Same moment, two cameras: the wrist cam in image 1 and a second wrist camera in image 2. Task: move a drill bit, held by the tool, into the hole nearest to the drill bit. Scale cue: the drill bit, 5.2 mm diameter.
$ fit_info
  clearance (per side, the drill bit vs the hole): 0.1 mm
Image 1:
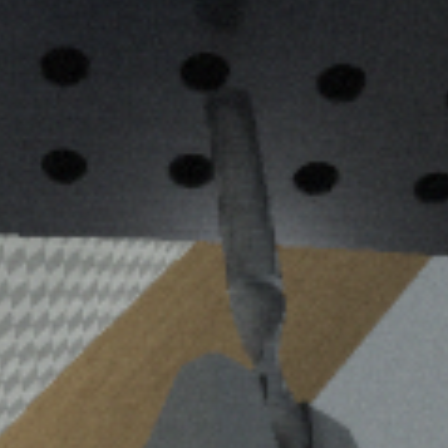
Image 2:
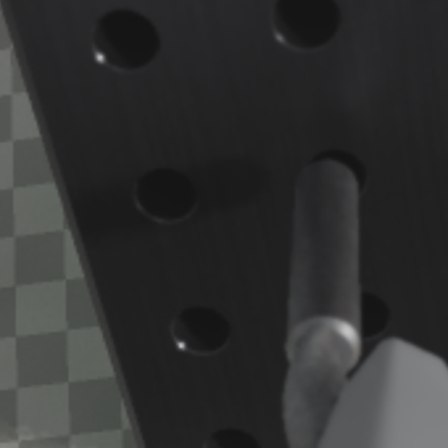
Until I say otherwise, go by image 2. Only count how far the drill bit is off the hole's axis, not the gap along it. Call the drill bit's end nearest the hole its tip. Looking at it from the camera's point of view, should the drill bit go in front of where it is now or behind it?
behind
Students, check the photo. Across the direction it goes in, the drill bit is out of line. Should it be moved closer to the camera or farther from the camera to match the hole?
Farther
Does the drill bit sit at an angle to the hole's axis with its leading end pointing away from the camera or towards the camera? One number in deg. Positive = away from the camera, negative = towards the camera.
5
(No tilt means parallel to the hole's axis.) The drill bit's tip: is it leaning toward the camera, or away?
away
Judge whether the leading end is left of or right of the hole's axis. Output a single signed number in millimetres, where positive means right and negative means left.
-0.7
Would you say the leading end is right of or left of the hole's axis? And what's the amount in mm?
Left, 0.7 mm
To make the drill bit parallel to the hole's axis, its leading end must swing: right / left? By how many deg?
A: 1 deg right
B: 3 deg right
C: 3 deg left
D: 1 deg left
B
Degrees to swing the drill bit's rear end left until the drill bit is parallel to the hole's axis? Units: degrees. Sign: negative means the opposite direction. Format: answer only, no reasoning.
3
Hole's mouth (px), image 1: (204, 73)
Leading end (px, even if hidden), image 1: (227, 100)
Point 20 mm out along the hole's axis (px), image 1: (210, 201)
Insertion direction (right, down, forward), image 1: [-0.05, -0.88, 0.48]
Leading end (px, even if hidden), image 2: (326, 184)
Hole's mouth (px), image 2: (334, 178)
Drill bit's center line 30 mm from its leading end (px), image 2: (322, 388)
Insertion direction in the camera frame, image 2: [0.07, -0.58, 0.81]
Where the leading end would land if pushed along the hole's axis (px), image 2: (329, 156)
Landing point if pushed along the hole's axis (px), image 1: (225, 74)
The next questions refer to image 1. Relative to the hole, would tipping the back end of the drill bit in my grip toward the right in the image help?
No
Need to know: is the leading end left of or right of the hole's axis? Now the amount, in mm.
Right, 2.3 mm
